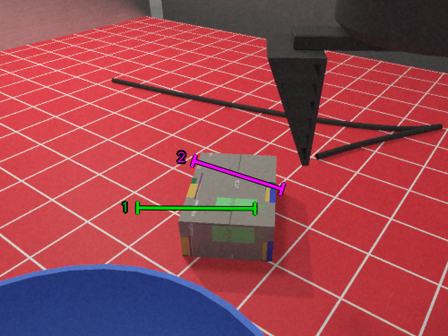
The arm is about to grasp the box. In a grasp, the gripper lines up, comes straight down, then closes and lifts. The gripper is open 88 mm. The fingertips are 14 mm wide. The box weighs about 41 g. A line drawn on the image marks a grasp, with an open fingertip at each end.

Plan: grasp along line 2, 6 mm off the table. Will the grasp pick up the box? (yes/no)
no
